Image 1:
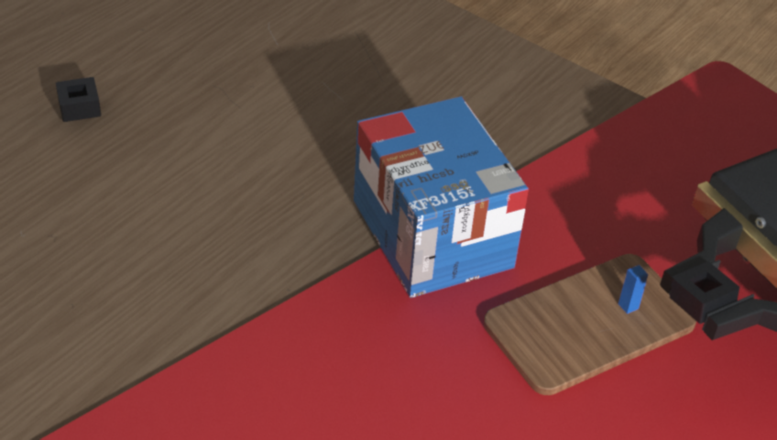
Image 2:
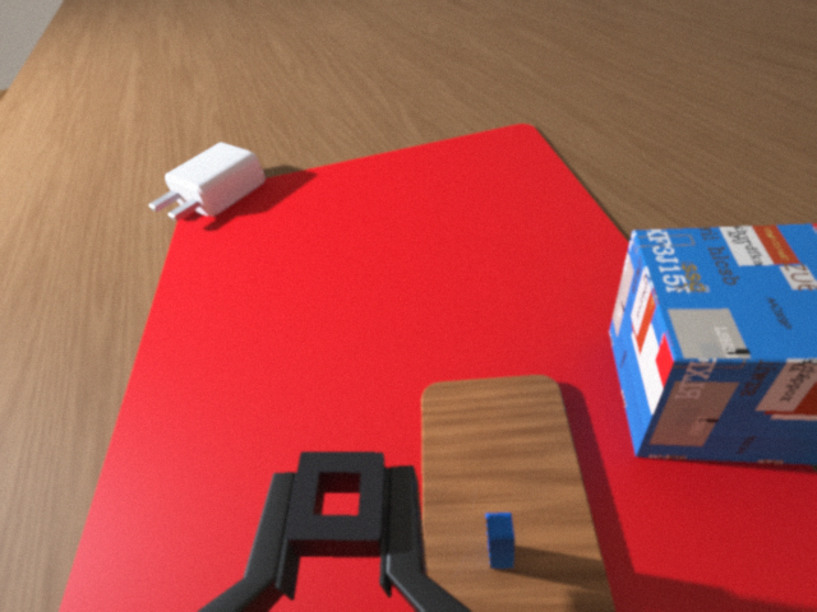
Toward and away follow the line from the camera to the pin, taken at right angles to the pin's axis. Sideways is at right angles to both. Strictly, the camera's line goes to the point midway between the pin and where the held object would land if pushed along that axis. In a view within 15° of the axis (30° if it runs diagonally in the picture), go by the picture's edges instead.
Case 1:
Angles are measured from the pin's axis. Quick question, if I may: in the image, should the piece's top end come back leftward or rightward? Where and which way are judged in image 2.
It should come back 8° leftward.
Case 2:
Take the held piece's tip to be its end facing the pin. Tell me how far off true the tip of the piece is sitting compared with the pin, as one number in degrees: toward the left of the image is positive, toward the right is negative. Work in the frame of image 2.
8°
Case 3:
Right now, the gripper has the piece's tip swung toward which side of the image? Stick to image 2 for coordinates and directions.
Left
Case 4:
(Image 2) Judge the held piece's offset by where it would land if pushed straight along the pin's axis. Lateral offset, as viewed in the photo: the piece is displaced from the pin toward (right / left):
Left
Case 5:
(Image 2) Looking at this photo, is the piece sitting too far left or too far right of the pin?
It's sitting too far left.
